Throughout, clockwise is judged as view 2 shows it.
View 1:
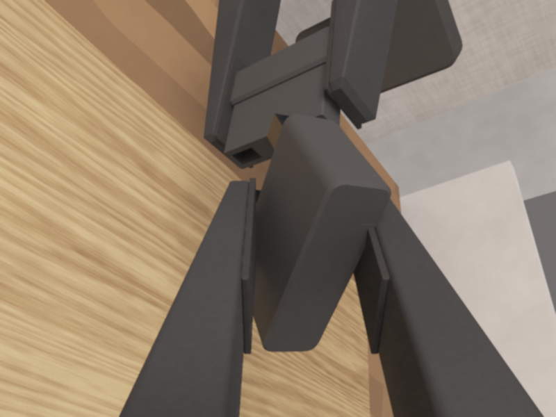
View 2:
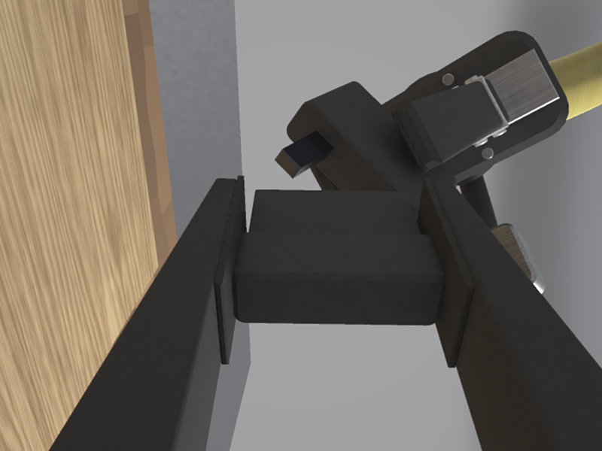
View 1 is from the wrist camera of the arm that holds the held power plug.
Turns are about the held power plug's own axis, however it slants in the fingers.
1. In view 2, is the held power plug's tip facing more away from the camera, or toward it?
toward
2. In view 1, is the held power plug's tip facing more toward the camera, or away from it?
away
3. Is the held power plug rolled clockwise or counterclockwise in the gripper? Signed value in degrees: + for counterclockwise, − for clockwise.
+17
